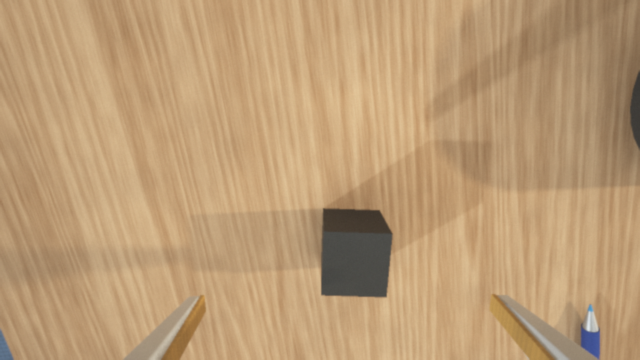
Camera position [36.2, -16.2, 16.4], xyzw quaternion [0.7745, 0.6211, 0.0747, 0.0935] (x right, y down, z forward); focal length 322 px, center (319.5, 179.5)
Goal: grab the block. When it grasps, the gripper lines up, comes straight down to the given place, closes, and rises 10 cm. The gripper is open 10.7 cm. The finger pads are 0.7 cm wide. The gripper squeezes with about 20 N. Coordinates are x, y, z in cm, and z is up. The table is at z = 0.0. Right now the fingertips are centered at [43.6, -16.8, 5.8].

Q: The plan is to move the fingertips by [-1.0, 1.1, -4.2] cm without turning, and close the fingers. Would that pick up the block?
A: Yes

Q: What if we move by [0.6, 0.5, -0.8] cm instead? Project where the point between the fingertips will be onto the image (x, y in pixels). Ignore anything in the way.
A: [360, 300]

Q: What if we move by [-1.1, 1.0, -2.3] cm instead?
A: [360, 244]
